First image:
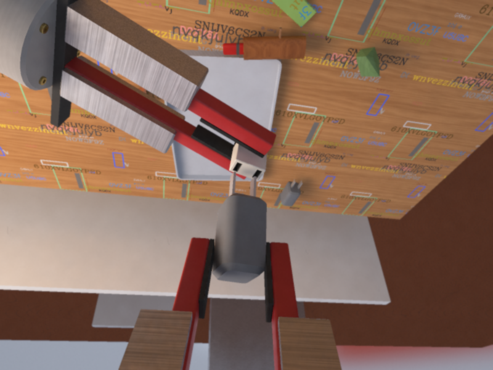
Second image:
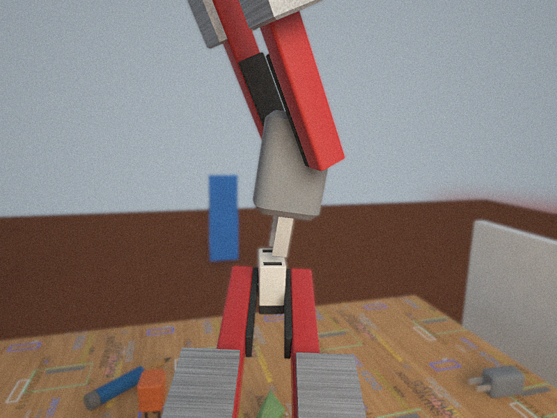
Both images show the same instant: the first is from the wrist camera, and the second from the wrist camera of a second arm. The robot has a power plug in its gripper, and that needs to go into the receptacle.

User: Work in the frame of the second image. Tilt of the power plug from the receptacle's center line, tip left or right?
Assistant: Left
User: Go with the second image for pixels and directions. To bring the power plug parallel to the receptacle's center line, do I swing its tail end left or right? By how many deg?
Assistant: Left, 7 deg
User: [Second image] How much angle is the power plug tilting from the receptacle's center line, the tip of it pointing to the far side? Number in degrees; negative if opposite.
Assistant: -8
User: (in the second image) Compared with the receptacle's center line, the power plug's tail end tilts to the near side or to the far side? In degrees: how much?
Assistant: Far side, 8 deg
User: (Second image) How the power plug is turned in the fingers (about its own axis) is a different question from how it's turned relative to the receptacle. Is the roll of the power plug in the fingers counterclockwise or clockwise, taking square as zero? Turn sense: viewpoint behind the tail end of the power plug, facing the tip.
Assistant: Clockwise
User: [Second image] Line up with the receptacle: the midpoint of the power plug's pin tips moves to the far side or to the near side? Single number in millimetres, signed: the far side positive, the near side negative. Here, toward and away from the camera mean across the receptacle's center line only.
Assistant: 0.9
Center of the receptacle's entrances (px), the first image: (247, 170)
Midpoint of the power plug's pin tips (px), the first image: (243, 176)
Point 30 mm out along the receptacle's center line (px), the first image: (241, 212)
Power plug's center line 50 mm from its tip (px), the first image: (238, 258)
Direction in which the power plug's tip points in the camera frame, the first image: [0.05, -0.88, 0.48]
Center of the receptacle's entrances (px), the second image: (271, 257)
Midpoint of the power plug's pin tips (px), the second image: (277, 251)
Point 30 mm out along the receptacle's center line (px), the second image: (273, 193)
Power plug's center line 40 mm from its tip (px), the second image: (292, 162)
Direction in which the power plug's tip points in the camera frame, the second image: [-0.16, 0.97, 0.20]
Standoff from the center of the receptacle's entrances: 3.1 mm
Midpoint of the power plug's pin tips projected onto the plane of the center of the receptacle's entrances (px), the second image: (277, 258)
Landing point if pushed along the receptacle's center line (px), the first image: (244, 172)
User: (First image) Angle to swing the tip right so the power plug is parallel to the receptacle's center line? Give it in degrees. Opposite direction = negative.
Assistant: 4
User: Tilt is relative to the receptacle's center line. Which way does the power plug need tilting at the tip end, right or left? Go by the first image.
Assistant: Right
